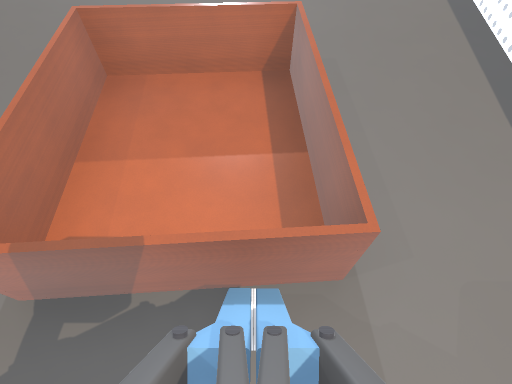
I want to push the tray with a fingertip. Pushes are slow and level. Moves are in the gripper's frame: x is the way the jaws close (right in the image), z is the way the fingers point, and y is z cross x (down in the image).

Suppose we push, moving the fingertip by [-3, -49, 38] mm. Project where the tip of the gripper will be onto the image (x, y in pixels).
[249, 188]

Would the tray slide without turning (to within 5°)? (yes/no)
no
